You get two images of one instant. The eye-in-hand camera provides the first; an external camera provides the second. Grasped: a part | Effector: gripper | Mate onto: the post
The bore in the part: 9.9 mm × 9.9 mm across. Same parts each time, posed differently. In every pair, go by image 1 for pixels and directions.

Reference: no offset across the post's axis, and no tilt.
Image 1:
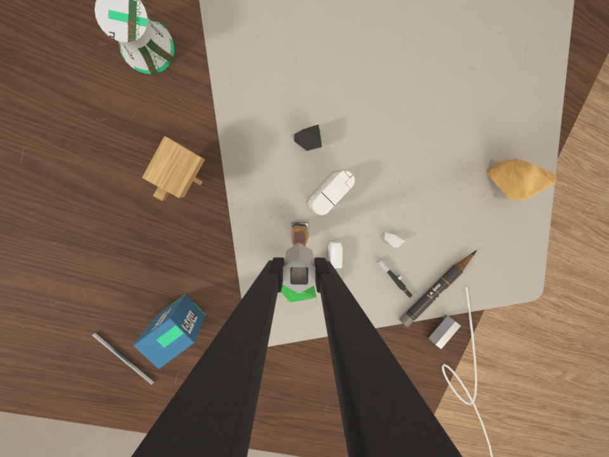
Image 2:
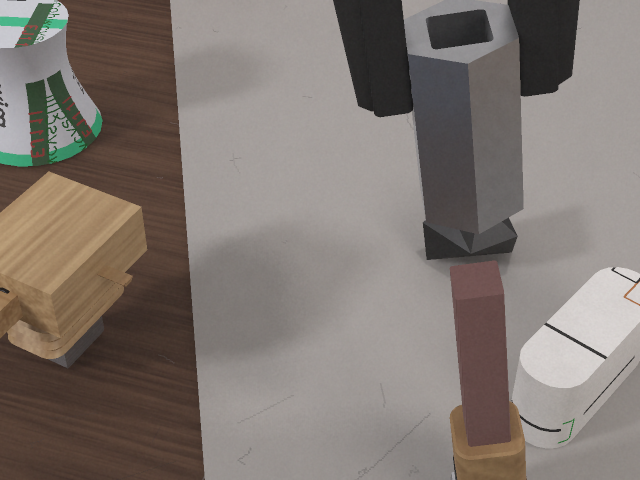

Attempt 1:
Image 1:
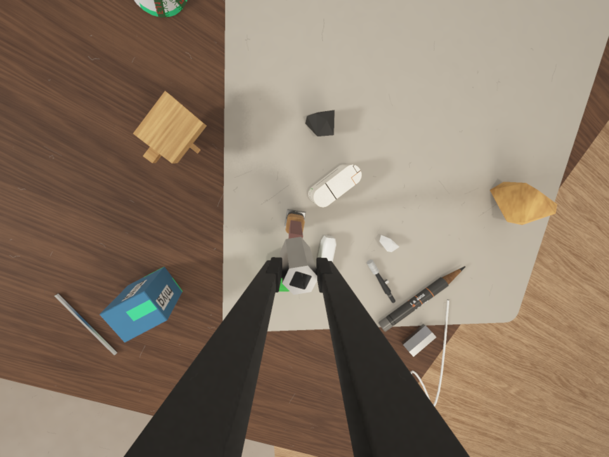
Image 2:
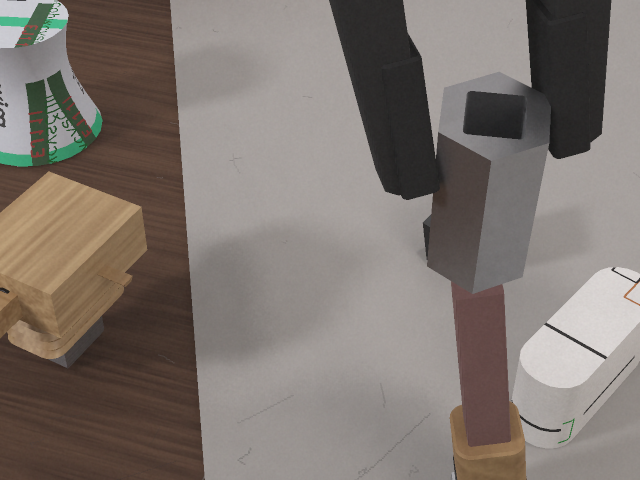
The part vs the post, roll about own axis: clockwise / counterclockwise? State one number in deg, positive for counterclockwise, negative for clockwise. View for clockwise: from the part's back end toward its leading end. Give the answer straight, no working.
-12.4
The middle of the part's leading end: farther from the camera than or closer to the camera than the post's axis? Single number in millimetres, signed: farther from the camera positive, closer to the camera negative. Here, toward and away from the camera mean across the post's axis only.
3
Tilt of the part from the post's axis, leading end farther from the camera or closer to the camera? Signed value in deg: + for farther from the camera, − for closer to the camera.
-10.8
